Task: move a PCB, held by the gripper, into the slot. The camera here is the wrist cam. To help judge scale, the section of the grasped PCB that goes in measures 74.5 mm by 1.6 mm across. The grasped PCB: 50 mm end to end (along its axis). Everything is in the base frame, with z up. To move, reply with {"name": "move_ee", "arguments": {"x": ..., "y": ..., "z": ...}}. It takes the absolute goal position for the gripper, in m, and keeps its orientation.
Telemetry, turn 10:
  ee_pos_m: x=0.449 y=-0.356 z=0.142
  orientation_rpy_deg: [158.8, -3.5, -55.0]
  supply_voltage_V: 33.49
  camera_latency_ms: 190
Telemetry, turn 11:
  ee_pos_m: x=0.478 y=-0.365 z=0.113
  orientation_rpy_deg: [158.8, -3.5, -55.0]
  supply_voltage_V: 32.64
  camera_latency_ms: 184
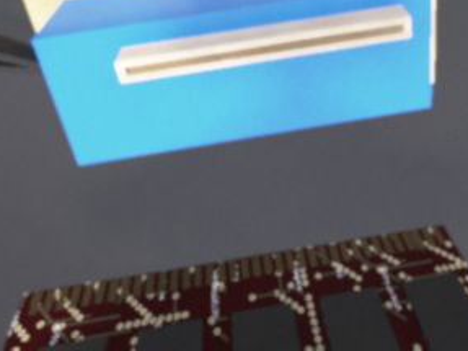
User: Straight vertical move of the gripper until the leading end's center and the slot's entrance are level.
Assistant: {"name": "move_ee", "arguments": {"x": 0.478, "y": -0.365, "z": 0.066}}
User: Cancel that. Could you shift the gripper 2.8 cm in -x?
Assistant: {"name": "move_ee", "arguments": {"x": 0.450, "y": -0.365, "z": 0.113}}
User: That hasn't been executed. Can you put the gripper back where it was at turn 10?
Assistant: {"name": "move_ee", "arguments": {"x": 0.449, "y": -0.356, "z": 0.142}}
